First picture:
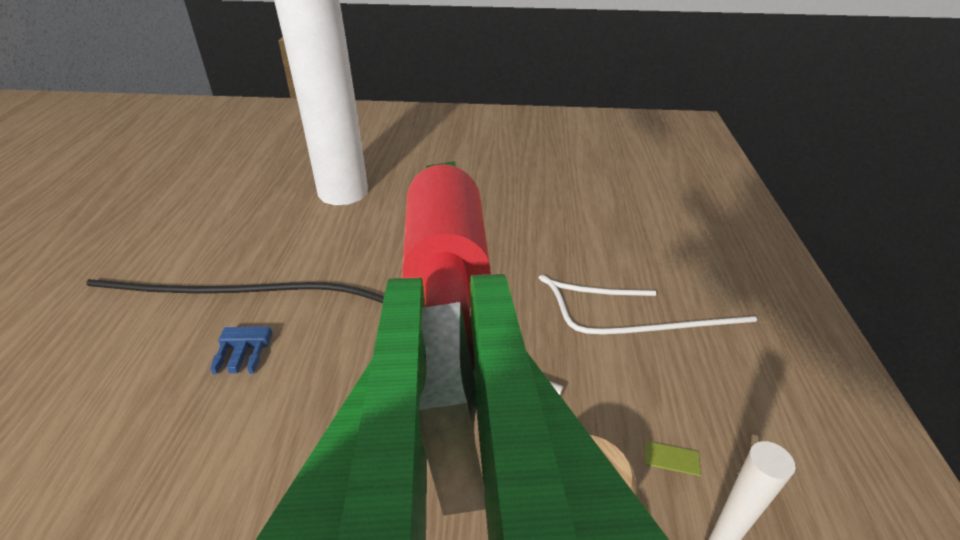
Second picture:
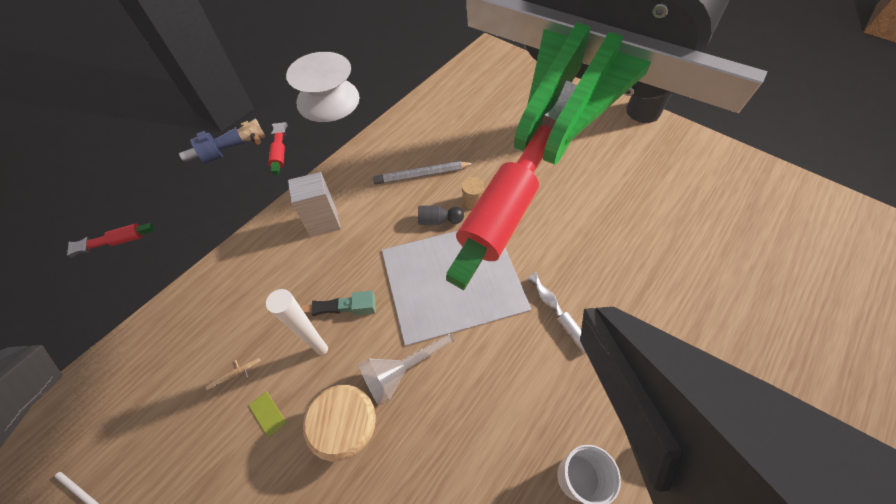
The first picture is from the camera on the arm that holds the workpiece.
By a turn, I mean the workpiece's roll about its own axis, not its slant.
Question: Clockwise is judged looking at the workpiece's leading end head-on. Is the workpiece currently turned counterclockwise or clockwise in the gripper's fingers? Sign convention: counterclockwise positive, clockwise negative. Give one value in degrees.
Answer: -8
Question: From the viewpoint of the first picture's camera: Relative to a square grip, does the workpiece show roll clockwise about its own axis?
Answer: no
